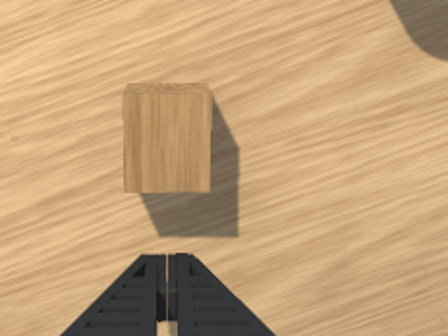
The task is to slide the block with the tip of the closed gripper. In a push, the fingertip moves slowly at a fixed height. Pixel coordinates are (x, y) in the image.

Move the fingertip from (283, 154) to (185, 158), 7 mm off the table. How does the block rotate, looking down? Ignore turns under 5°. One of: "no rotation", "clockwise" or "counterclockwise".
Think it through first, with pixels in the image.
In the image, it goes mostly left.
The center of mass is at (167, 135).
The push's line passes below the center of mass.
Pushing left, below the center of mass, turns it clockwise.
Answer: clockwise
